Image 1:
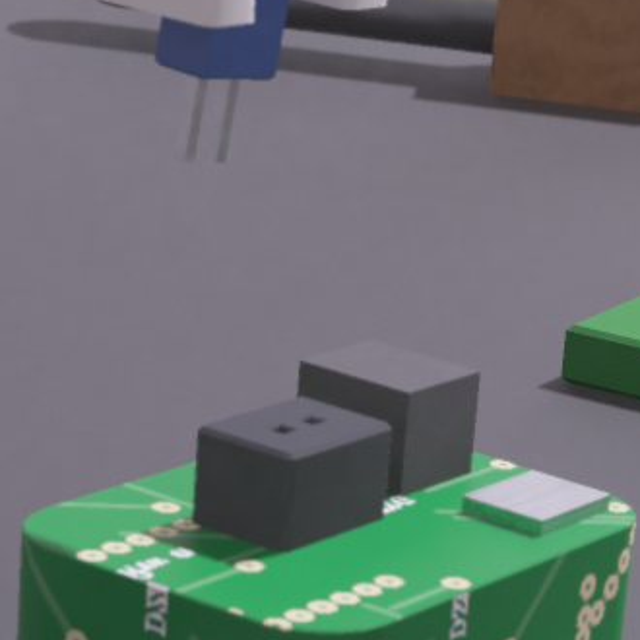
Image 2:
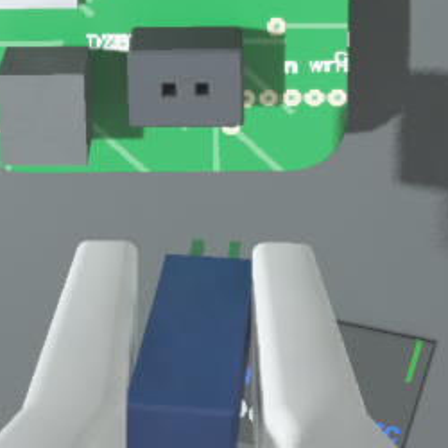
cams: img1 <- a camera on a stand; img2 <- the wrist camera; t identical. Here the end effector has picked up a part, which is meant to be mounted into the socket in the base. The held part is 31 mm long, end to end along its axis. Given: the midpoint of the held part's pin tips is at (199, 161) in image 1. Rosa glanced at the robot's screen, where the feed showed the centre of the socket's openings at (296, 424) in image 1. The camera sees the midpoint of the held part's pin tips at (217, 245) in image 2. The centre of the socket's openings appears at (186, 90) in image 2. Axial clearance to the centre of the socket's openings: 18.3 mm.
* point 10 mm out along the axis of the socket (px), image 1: (306, 293)
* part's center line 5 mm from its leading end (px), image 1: (211, 93)
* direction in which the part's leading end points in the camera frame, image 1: [-0.23, 0.93, 0.28]
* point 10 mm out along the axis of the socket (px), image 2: (185, 129)
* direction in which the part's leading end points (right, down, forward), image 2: [0.13, -0.21, 0.97]
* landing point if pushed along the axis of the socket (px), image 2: (214, 159)
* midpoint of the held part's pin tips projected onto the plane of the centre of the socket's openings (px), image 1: (184, 404)
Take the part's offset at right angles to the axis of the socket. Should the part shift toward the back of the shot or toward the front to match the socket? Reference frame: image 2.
Toward the front
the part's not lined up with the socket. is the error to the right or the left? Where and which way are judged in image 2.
to the right
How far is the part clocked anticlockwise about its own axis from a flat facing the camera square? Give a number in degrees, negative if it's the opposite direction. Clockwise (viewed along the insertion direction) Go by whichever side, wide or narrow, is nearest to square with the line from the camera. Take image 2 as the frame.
10
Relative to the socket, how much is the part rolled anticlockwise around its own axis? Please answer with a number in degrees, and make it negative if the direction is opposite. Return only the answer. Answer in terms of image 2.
-1
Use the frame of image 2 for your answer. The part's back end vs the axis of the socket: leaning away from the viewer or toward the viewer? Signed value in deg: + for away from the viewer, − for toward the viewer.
-3
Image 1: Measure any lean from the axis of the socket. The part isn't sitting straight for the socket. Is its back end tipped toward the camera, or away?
Away
